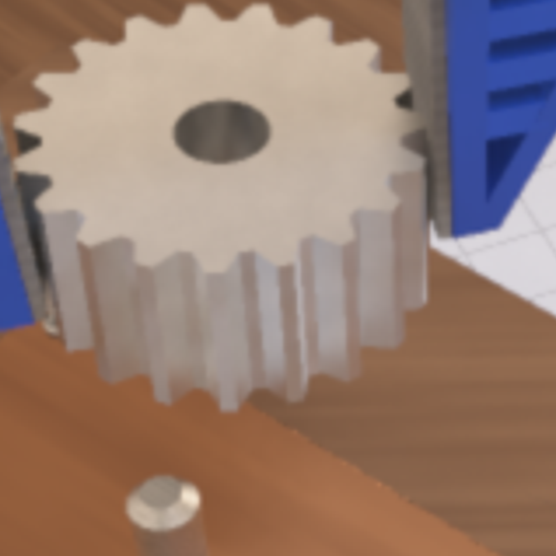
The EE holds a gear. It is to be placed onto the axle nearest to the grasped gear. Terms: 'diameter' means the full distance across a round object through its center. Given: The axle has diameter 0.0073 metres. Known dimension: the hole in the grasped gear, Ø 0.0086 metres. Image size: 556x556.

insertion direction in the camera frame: [0.00, 0.54, 0.84]
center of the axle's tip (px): [160, 492]
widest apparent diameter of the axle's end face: 44 px
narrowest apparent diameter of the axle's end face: 32 px
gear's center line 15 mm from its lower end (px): [222, 139]
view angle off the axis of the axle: 42.1 degrees
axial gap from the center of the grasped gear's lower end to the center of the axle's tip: 0.0243 m
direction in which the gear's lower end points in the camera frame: [-0.03, 0.57, 0.82]
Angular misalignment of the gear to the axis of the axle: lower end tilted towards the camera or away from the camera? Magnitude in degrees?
towards, 1.4 degrees
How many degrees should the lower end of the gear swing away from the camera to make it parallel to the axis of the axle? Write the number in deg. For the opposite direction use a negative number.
1.4
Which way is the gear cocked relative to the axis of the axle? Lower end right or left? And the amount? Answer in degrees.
left, 2.1 degrees
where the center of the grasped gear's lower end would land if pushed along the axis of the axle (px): [261, 448]
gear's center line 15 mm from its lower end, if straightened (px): [217, 142]
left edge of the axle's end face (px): [139, 496]
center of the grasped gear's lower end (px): [235, 270]
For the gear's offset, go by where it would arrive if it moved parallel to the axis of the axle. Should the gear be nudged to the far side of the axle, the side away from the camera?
No
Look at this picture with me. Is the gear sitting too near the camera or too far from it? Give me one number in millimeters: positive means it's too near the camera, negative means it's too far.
-3.9 mm
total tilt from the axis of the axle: 2.5 degrees
